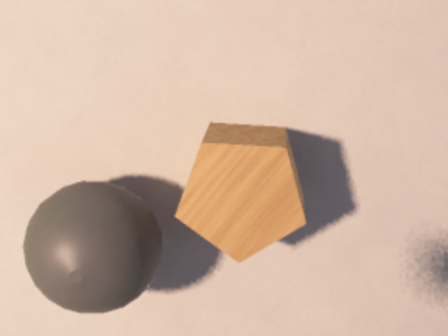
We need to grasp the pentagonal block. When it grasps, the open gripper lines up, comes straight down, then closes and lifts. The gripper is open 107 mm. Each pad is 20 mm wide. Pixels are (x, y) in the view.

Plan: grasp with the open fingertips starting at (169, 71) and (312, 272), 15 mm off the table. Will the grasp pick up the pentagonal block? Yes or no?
Yes
